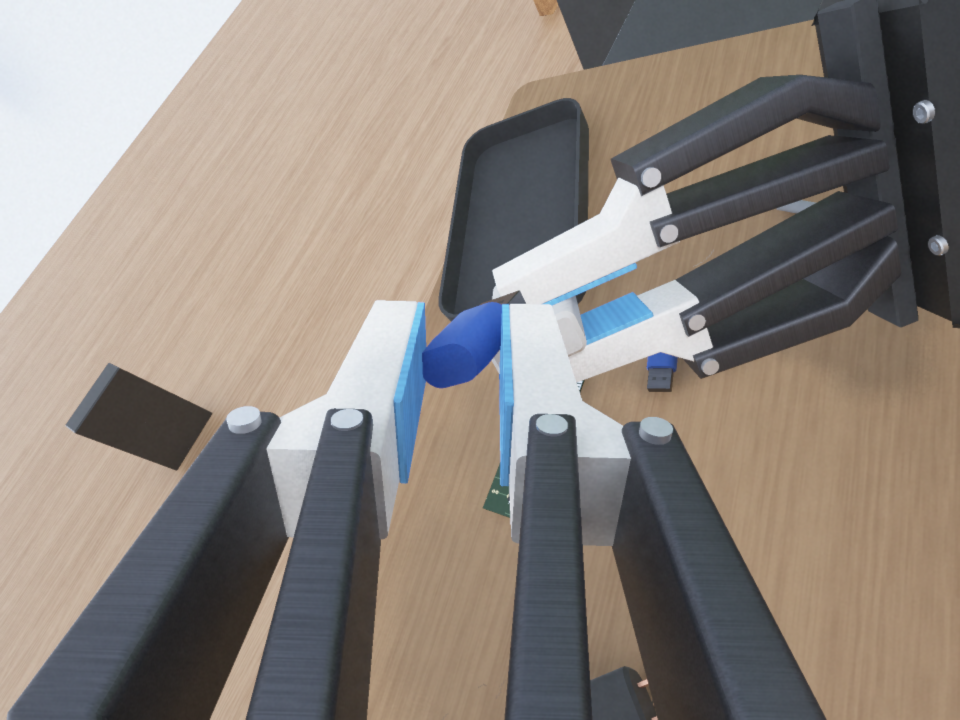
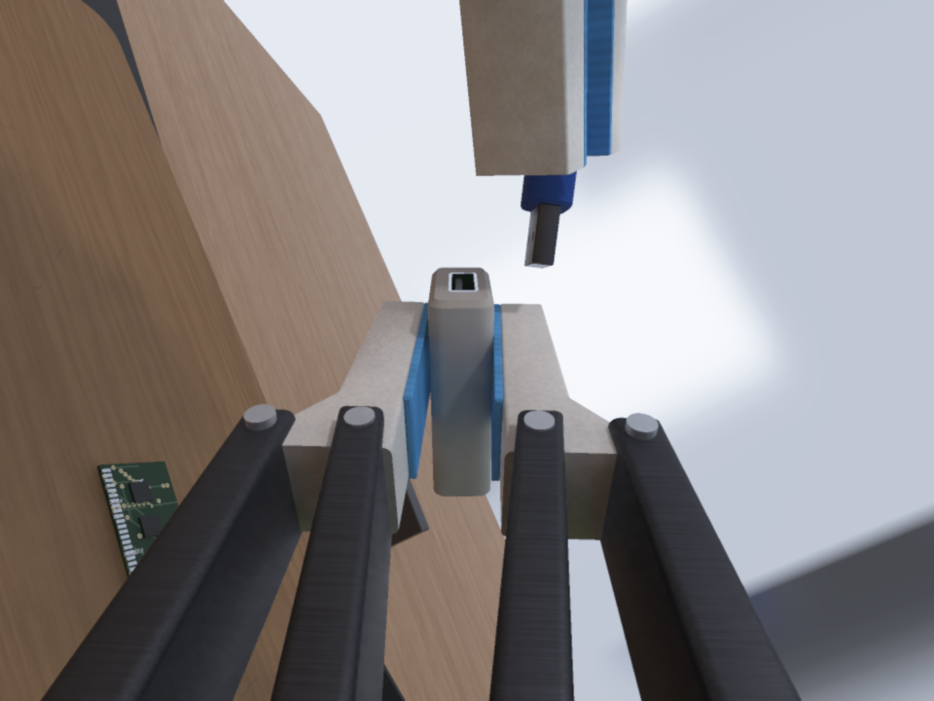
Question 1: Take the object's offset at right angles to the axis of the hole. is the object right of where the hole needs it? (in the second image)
yes
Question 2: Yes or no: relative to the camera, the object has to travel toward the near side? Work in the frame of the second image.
Yes
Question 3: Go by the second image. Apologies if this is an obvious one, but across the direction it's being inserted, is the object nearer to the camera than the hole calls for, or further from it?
further
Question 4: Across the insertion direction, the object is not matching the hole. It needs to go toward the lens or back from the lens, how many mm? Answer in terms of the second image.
Toward the lens, 2.8 mm.
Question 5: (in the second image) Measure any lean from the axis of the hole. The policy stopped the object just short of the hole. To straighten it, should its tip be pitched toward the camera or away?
Its tip should be pitched away from the camera.
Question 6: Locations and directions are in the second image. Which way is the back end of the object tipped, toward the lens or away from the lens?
Away from the lens
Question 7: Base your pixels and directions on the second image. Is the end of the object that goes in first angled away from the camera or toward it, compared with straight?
toward
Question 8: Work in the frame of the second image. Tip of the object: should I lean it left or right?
Right.
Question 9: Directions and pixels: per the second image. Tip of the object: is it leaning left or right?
Left.
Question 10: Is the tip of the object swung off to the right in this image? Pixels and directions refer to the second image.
No.
